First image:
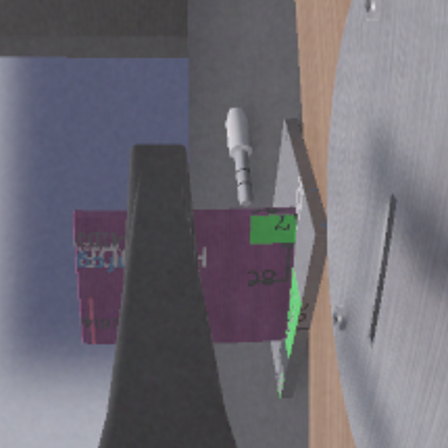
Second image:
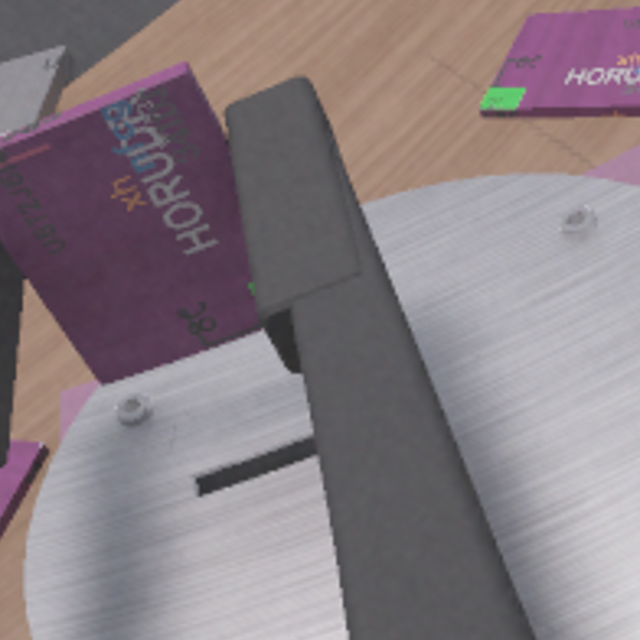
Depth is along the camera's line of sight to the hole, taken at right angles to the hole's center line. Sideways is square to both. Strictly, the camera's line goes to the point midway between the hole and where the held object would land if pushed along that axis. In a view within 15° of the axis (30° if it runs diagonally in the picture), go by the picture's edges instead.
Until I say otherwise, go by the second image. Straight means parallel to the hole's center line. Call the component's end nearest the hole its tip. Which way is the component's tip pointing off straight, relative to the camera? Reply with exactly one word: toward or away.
toward
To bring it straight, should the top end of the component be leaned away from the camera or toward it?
Lean it 2 degrees toward the camera.
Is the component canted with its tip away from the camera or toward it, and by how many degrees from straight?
Tip toward the camera, 2°
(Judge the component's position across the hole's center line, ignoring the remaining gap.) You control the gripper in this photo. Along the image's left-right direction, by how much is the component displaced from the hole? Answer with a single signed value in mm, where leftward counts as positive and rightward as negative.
+3 mm
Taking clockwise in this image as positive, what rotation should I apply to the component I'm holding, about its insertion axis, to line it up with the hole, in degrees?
-2°
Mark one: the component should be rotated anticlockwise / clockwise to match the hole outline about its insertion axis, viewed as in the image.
anticlockwise
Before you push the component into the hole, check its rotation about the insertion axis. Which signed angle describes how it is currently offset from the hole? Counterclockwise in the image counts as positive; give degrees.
-2°
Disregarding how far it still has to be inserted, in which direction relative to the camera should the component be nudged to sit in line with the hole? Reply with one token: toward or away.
toward
